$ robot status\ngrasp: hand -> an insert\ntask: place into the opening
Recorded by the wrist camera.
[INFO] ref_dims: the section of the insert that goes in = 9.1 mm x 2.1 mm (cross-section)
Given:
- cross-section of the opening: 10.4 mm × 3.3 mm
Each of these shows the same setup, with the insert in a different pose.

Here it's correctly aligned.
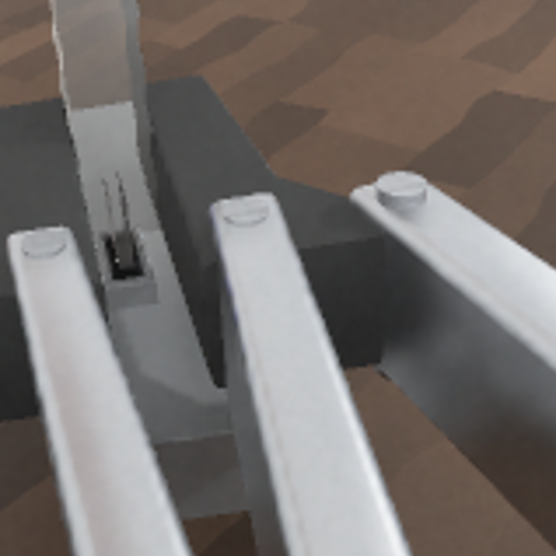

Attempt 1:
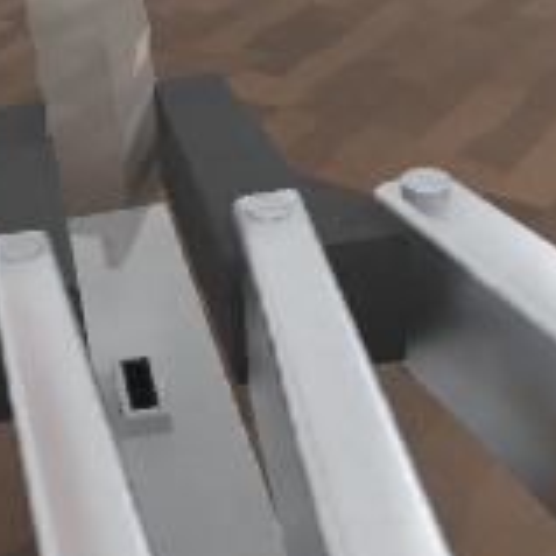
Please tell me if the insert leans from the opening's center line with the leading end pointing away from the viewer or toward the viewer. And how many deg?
0°

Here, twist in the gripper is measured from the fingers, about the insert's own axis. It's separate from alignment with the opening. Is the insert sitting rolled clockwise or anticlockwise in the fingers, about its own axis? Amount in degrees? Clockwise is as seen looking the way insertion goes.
25° clockwise

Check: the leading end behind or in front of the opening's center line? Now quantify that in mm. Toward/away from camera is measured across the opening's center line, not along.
0.5 mm in front

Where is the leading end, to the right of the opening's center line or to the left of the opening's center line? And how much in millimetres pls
0.0 mm
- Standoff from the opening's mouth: 24.8 mm

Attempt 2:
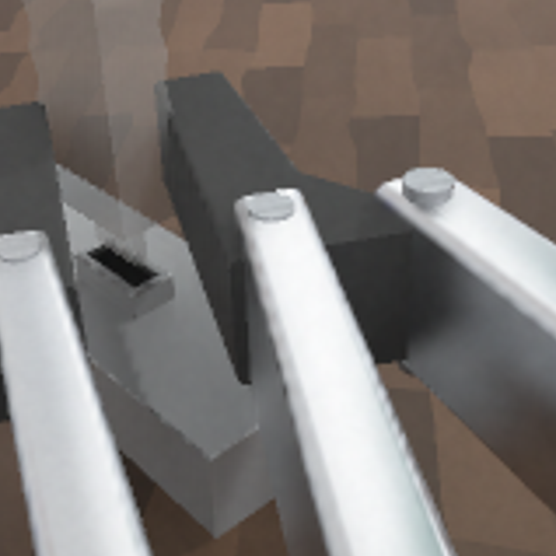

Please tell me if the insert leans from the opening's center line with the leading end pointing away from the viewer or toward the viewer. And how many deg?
0°

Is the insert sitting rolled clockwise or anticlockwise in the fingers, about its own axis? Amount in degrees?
30° anticlockwise

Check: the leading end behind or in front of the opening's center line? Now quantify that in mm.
0.3 mm in front

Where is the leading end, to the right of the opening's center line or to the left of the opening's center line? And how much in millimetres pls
0.2 mm right
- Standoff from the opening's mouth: 2.5 mm

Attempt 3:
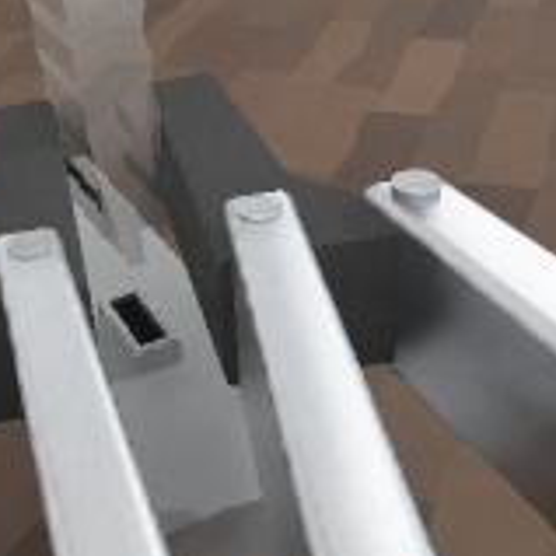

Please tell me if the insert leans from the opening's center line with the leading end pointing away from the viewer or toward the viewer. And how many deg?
1° toward

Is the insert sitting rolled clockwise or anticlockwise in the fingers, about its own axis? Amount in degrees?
15° anticlockwise

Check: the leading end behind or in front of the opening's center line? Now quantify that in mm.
2.8 mm behind

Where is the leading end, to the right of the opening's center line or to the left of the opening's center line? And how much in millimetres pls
0.4 mm left
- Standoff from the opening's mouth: 9.9 mm

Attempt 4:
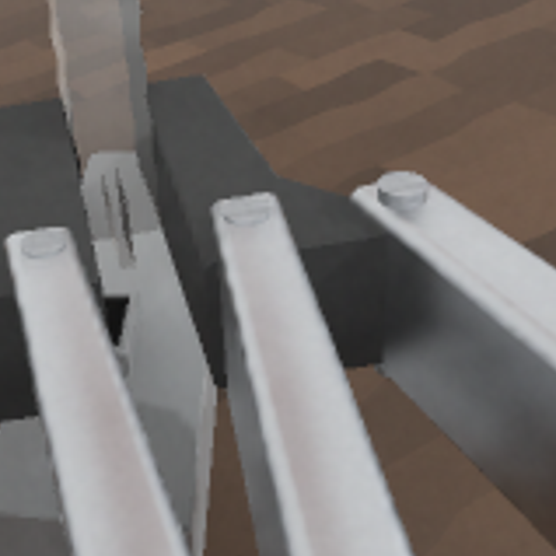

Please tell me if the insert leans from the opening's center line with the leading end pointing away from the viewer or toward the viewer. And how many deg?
0°

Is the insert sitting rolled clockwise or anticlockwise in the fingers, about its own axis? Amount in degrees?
2° anticlockwise

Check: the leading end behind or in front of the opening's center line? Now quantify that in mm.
2.3 mm behind

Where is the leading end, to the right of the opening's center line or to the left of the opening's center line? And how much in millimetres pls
3.0 mm right
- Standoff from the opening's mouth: 10.1 mm

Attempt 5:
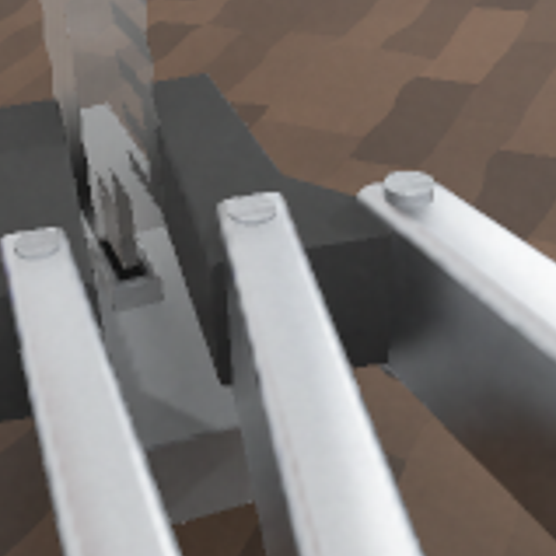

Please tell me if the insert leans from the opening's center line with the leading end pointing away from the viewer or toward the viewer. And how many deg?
0°

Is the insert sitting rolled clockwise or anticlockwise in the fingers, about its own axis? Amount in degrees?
9° anticlockwise

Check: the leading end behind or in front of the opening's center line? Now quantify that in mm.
0.3 mm in front

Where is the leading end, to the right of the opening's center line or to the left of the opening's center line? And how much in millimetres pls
0.1 mm right
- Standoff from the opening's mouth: 1.1 mm

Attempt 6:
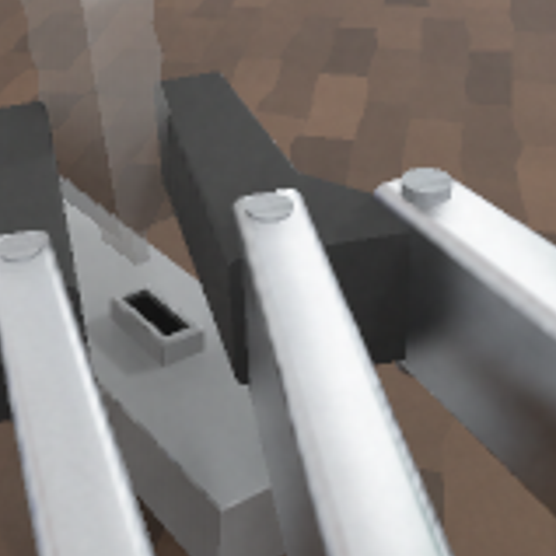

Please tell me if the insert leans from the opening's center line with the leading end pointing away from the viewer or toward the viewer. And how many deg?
2° away

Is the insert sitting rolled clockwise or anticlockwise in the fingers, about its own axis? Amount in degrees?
26° anticlockwise

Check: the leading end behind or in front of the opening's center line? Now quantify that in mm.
2.2 mm in front

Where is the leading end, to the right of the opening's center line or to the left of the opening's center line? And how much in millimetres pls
4.1 mm left
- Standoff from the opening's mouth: 12.0 mm

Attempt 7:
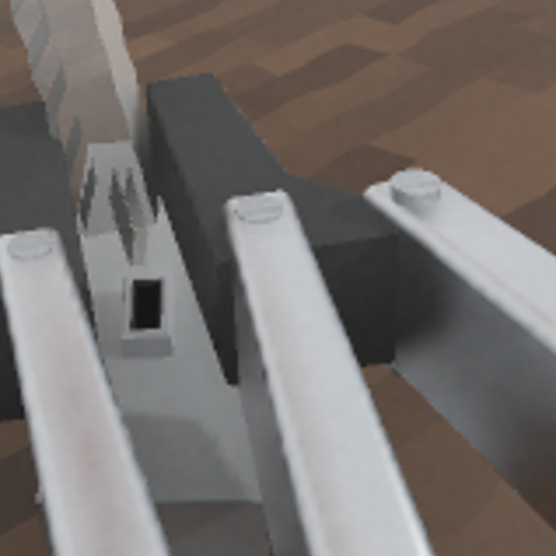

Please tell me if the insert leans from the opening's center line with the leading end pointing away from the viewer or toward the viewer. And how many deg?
6° toward

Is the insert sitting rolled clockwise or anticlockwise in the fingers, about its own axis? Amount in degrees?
12° clockwise

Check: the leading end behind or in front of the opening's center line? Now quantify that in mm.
0.2 mm behind

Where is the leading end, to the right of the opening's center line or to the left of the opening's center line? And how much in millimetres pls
0.0 mm
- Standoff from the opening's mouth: 9.3 mm
